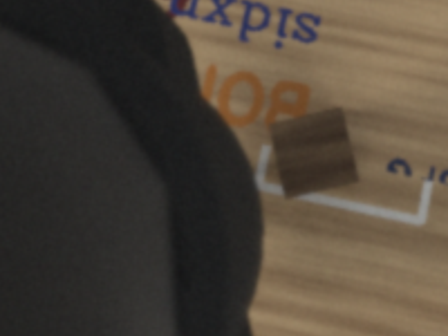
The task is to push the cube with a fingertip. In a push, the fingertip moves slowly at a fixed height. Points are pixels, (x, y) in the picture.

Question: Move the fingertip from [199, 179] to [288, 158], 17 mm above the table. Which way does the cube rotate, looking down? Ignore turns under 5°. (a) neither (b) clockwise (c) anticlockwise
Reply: a
